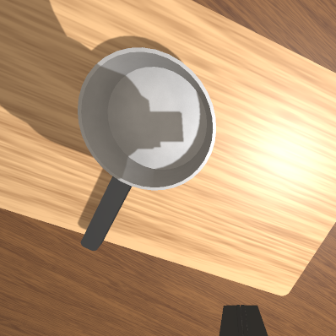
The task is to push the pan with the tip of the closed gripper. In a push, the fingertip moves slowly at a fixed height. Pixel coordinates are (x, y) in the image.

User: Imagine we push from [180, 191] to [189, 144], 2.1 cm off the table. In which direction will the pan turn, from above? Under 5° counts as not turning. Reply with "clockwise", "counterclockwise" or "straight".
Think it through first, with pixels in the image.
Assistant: In the image, it goes mostly up.
The center of mass is at [152, 129].
The push's line passes right of the center of mass.
Pushing up, right of the center of mass, turns it counterclockwise.
Answer: counterclockwise
